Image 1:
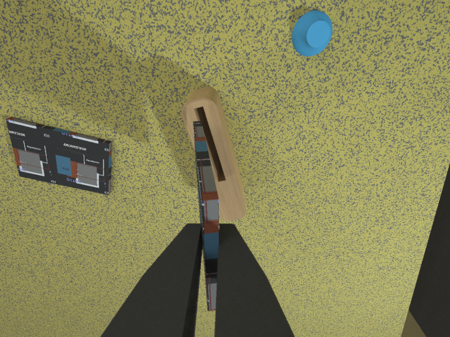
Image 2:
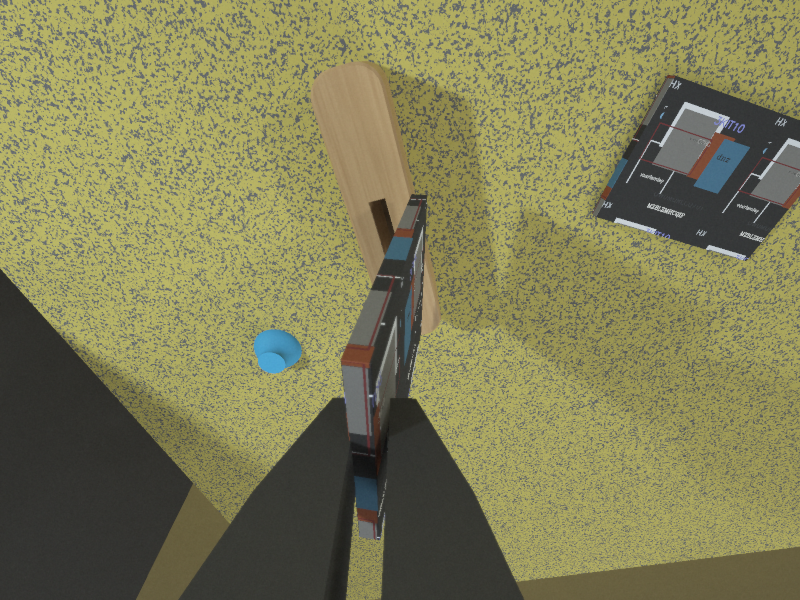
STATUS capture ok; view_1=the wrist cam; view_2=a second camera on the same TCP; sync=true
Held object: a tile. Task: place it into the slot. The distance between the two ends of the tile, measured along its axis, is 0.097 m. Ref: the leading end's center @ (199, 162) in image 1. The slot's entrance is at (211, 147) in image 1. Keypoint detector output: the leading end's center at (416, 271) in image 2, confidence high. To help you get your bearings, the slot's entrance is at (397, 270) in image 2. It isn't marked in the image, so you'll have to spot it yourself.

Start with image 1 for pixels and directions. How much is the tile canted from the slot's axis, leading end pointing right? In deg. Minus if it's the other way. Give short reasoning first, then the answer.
Leading end at (199, 162)
50 mm back along its center line: (204, 199)
If it were straight, that would be at (191, 203)
The difference has a component of 12.2 px right
At about 1.63 px/mm, that's 12.2 / 1.63 = 7.5 mm
Its tail end leans asin(7.5 / 50) = 9° that way, so its leading end points left
=> -9
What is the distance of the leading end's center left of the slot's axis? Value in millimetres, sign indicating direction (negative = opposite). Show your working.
Leading end at (199, 162), slot at (211, 147)
Gap along the axis ≈ 13.9 mm
Pushed straight in, it lands at (201, 154)
Its miss has a component of 8.6 px left
Scale that way ≈ 1.18 px/mm
Offset = 8.6 / 1.18 = 7.3 mm
=> 7.3
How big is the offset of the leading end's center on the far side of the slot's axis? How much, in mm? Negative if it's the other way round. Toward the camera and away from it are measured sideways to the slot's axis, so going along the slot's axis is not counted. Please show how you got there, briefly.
Image 1: leading end at (199, 162), slot at (211, 147)
Image 2: leading end at (416, 271), slot at (397, 270)
Let g be the gap along the axis, d the offset away from image 1's camera, and s the offset to the right in image 1
s ≈ -7.3 mm
In image 1 it looks 13.4 mm out along the axis: 0.44 g + 0.9 d + 0.04 s = 13.4
In image 2 it looks 0.1 mm out along the axis: 0.46 g - 0.88 d - 0.15 s = 0.1
Solving: g = 13.9 mm, d = 8.4 mm
=> 8.4
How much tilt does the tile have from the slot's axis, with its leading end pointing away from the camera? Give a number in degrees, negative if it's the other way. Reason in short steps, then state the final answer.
If it were straight, the tile would be seen about 31° from end-on
It's seen about 27° from end-on
Its tail end leans 31 - 27 = 4° towards the camera, so its leading end points away from the camera
=> 4
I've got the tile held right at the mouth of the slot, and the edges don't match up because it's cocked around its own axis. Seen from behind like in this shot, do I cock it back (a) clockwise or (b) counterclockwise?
b
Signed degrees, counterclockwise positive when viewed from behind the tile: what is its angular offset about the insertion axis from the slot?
-15
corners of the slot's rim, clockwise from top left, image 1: (193, 108), (202, 106), (225, 180), (218, 181)
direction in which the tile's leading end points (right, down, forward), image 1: [-0.16, -0.47, 0.87]
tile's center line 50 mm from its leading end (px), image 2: (397, 343)
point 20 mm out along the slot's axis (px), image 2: (396, 291)
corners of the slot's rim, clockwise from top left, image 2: (369, 202), (385, 198), (421, 326), (407, 329)
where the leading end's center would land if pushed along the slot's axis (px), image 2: (416, 257)
